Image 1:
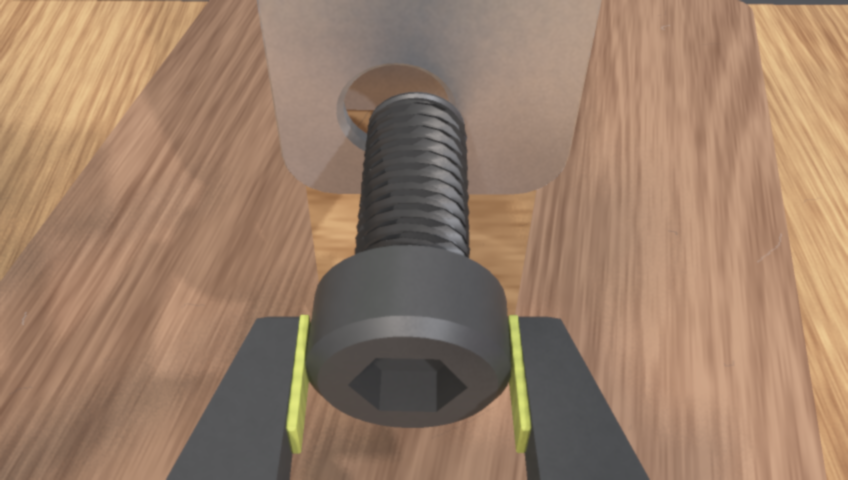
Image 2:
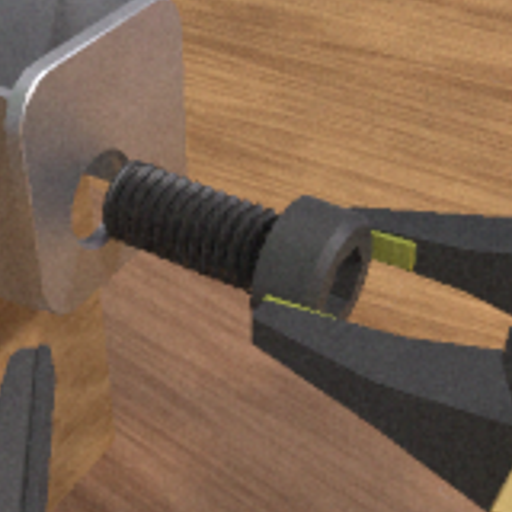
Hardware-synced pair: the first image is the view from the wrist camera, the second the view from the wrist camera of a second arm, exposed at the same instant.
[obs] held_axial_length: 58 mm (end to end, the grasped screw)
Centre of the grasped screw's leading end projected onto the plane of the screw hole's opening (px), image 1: [416, 117]
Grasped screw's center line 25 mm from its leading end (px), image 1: [413, 222]
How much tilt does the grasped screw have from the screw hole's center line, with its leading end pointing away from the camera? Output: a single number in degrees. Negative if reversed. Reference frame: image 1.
-2
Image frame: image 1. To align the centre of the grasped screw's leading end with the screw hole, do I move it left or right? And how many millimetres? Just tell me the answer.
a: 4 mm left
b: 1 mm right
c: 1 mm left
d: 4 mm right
a
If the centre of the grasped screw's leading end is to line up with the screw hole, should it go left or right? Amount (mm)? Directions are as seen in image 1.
4 mm left
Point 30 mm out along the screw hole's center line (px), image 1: [394, 222]
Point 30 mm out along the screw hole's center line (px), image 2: [214, 238]
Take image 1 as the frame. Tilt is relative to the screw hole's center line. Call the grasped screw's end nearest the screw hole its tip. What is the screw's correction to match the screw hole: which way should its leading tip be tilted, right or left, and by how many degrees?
Left, 2 degrees
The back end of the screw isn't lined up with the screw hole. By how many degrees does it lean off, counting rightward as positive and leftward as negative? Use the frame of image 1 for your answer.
-2°
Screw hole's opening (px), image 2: [103, 200]
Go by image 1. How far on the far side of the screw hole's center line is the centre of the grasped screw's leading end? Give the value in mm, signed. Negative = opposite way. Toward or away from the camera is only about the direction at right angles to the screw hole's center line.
+1
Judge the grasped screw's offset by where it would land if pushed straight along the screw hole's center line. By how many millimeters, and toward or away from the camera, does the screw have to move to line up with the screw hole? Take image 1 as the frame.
1 mm toward the camera.
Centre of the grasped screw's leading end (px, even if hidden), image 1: [416, 128]
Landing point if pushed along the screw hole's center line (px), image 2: [113, 195]
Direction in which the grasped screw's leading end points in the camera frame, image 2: [-0.87, -0.37, 0.32]
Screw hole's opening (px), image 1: [396, 113]
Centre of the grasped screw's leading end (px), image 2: [125, 199]
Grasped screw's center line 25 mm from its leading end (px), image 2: [216, 234]
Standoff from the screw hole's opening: 3 mm
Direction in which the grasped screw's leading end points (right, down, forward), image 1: [0.02, -0.76, 0.65]
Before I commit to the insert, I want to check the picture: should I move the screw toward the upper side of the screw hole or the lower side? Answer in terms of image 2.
Move it toward the lower side in the picture.
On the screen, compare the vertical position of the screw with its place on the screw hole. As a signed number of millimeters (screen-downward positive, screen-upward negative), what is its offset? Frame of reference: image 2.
-2 mm
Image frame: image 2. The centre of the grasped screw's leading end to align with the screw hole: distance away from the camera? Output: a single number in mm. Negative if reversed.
-4
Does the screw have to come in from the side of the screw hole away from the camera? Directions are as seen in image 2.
Yes
